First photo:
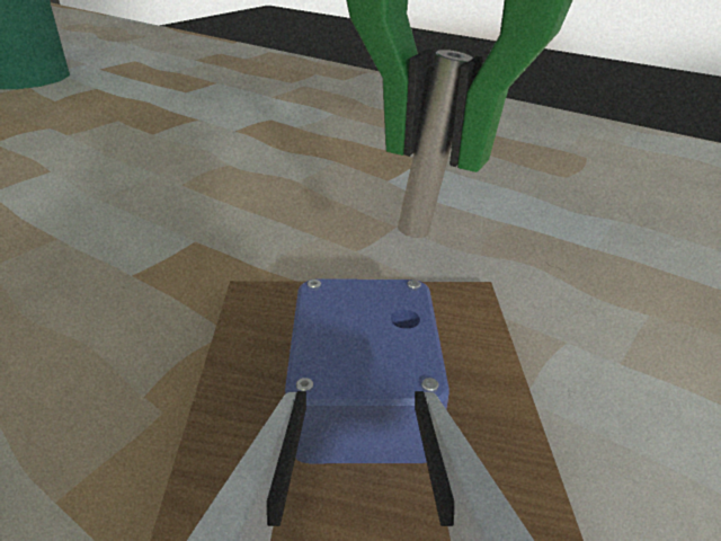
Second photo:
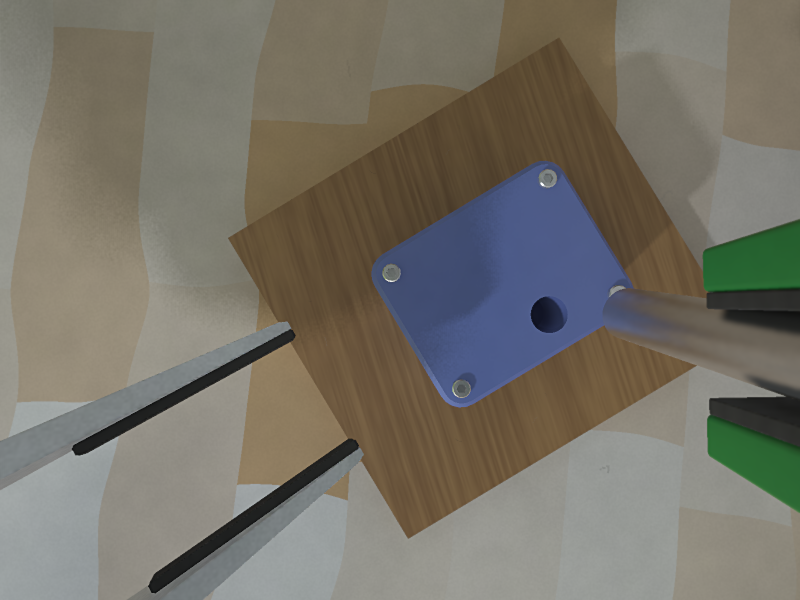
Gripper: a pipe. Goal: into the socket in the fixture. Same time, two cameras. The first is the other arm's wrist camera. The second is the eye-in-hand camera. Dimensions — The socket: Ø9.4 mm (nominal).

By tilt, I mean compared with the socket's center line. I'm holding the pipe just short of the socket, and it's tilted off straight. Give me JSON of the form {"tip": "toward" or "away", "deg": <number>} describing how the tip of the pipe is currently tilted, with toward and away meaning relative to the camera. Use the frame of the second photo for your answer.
{"tip": "toward", "deg": 4}
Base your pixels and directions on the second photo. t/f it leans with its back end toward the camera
false
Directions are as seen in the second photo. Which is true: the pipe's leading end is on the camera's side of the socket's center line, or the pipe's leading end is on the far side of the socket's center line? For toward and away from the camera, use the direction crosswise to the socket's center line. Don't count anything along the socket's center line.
far side
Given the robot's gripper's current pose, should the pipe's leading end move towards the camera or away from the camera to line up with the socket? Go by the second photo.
towards
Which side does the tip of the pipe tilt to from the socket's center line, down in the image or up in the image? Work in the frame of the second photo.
up
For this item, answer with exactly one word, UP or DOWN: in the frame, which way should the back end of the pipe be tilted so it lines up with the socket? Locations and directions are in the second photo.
UP
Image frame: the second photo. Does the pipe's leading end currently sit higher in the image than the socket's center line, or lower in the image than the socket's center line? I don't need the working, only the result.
higher
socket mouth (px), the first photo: (405, 319)
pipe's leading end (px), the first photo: (413, 229)
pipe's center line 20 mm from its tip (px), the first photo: (428, 165)
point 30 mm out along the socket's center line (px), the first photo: (411, 238)
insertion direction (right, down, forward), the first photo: [-0.01, 0.82, 0.57]
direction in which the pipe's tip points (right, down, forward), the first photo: [-0.15, 0.81, 0.57]
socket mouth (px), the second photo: (549, 314)
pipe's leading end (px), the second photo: (627, 313)
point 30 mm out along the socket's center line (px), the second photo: (607, 319)
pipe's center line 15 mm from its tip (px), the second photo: (690, 329)
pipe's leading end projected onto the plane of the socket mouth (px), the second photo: (560, 310)
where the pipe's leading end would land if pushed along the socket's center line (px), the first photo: (406, 312)
